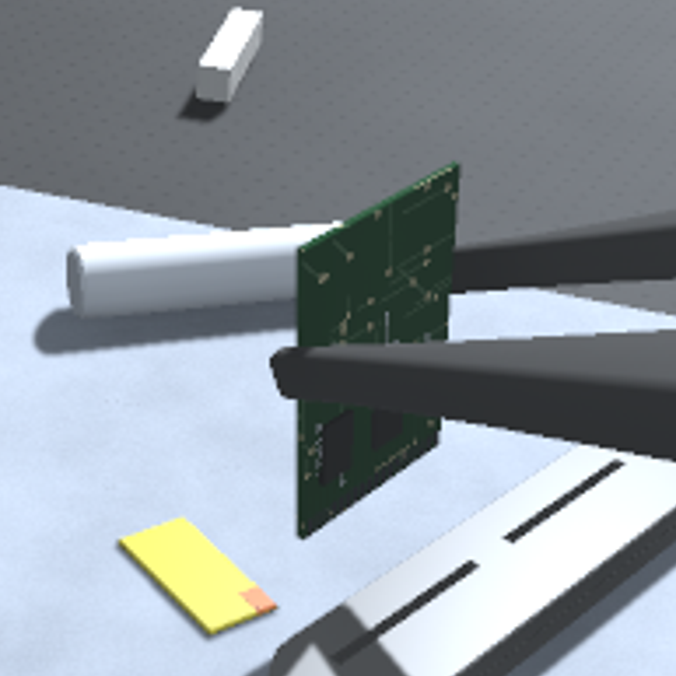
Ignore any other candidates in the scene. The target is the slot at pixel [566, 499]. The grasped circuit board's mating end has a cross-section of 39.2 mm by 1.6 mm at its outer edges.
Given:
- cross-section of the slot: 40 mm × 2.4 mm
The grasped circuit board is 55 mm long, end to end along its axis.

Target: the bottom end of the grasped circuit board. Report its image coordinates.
(370, 490)

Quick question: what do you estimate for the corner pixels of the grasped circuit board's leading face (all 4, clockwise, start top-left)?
(297, 537), (432, 442), (439, 445), (303, 541)

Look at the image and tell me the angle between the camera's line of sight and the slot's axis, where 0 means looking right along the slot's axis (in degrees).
57°

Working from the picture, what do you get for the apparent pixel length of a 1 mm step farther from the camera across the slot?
2.9

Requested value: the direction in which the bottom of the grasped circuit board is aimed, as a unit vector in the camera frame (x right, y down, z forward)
[0.05, 0.73, 0.68]

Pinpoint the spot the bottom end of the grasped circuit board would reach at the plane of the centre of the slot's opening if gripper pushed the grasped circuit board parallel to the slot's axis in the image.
(364, 521)

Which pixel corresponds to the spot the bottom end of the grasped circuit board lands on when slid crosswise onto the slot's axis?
(575, 468)

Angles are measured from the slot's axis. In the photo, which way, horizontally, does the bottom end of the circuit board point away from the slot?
Right

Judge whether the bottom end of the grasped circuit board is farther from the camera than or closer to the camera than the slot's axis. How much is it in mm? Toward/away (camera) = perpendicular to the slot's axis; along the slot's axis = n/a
closer, 21.2 mm

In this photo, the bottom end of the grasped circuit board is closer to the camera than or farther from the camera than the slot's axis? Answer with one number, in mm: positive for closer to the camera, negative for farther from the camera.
21.2
